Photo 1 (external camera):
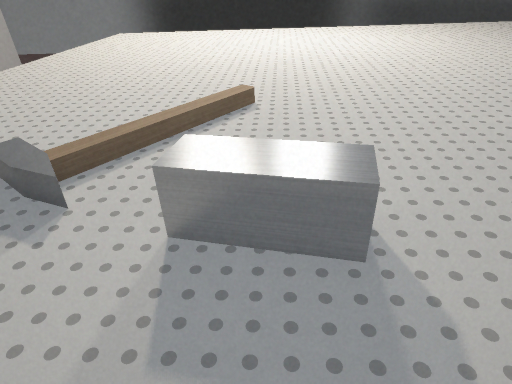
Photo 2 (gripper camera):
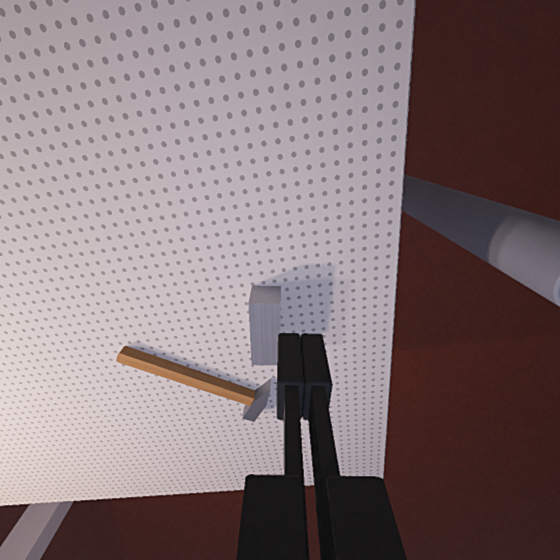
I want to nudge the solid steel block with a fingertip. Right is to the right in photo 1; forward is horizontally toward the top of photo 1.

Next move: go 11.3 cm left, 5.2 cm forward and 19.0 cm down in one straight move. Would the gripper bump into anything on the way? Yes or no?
Yes
